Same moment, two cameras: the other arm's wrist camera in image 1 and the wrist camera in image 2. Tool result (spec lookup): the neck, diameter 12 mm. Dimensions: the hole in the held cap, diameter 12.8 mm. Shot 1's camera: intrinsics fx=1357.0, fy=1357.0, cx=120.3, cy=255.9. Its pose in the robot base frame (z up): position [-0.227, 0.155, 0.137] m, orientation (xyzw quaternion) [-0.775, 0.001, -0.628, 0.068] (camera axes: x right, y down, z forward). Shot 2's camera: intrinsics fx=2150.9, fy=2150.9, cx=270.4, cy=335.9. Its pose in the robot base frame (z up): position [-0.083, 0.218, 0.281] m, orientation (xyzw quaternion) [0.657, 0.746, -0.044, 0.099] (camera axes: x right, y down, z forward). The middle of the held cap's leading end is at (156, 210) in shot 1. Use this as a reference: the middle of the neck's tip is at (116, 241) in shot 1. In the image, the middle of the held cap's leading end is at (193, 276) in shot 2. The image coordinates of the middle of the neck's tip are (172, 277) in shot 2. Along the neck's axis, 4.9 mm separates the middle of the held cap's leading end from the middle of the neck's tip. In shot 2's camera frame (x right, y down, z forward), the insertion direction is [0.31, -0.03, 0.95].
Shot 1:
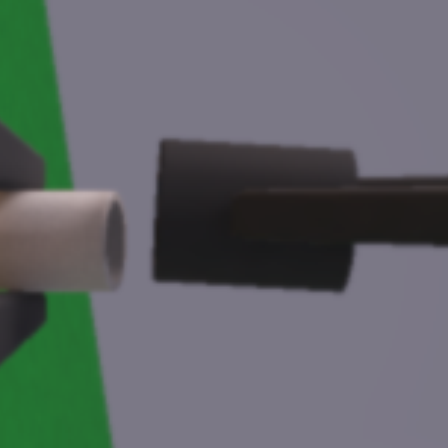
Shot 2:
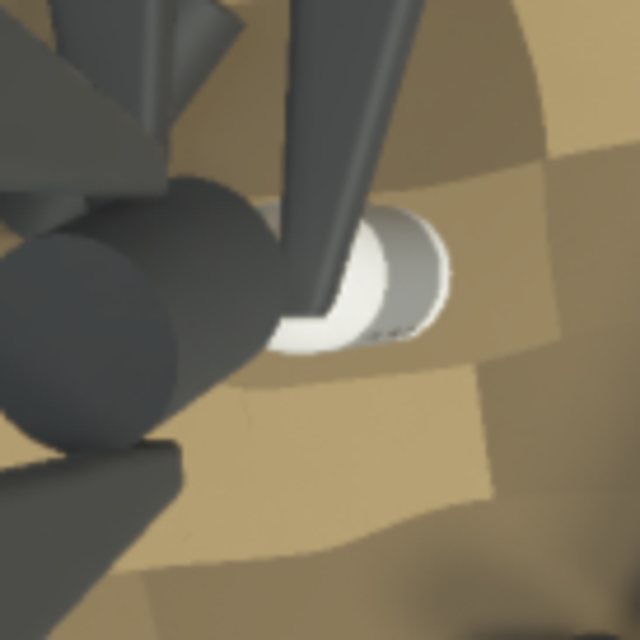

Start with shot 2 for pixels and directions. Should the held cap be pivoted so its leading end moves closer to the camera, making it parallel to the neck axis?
no

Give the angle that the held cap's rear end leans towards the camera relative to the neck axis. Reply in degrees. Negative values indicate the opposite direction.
-4

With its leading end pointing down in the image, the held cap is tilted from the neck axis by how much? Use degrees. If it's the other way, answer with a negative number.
-13

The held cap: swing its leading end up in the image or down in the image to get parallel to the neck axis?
down

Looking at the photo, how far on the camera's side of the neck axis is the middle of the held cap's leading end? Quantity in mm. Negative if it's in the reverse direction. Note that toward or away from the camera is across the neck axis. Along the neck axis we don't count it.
3.7
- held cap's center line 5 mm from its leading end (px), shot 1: (198, 212)
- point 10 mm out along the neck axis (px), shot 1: (199, 241)
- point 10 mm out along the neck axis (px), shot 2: (128, 278)
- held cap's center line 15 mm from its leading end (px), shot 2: (115, 321)
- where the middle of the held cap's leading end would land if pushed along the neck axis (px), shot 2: (213, 275)
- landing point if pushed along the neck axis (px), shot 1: (115, 210)
